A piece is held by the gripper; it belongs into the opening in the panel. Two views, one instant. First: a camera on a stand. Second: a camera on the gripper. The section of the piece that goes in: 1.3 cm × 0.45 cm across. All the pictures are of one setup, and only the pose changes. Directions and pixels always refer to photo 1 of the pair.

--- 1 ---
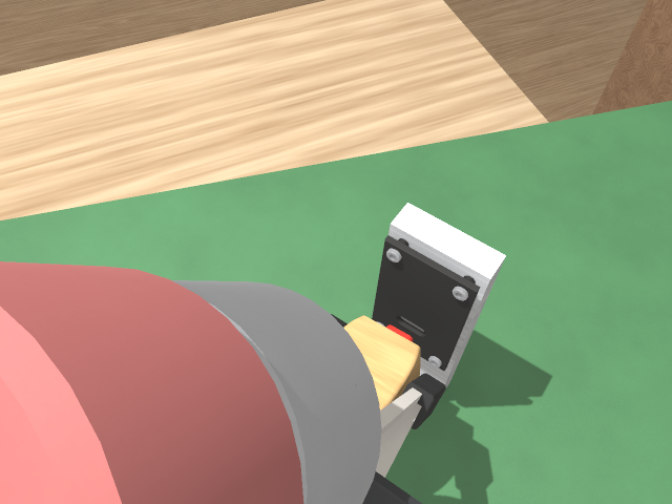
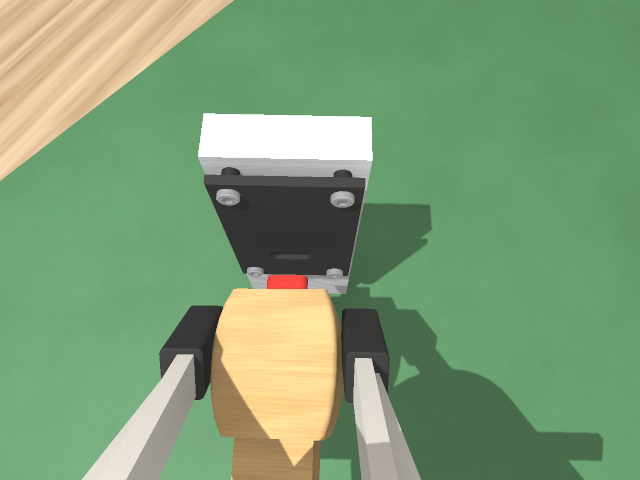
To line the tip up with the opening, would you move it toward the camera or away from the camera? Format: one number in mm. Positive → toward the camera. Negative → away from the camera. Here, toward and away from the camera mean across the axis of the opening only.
-12.2
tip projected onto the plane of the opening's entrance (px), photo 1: (414, 312)

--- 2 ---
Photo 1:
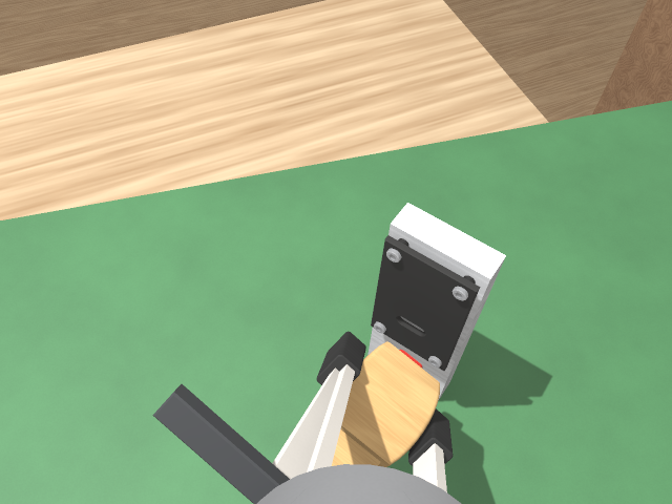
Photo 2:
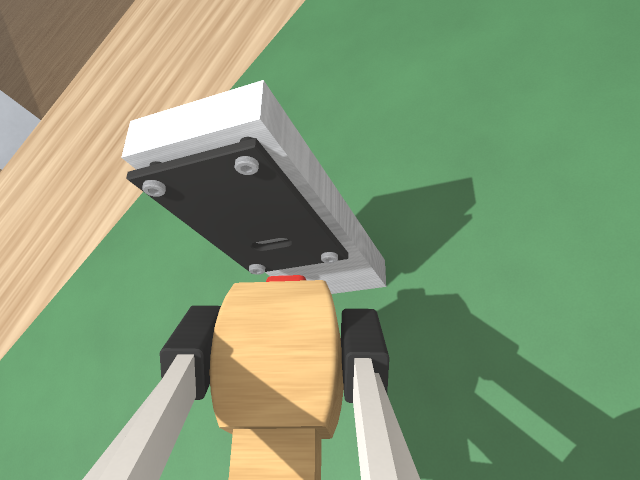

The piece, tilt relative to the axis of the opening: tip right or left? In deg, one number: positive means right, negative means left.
-1

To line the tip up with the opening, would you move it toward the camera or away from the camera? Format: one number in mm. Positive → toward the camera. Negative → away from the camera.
-5.9
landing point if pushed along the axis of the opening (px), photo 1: (429, 331)

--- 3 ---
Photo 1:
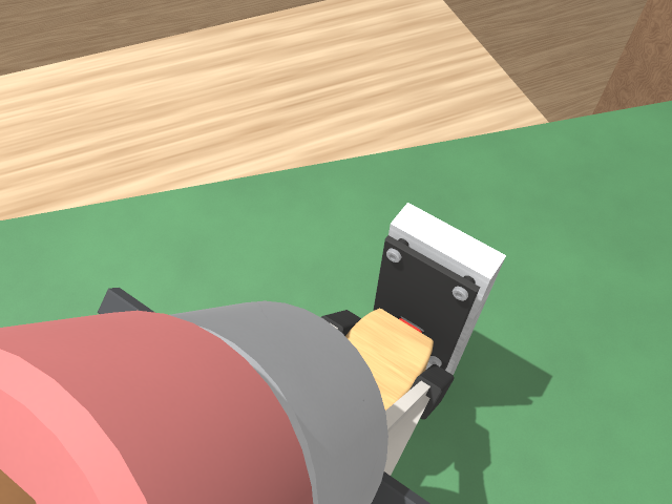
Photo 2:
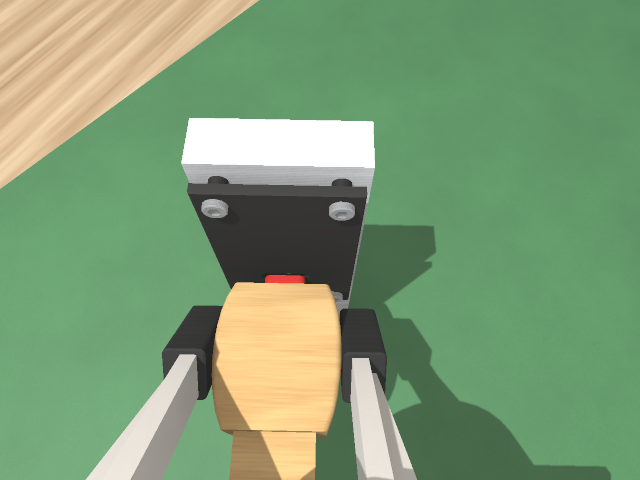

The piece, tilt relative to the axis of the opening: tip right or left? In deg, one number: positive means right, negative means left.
0

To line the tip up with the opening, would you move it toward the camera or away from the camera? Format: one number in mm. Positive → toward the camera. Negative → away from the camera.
0.0
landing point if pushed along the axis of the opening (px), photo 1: (410, 326)
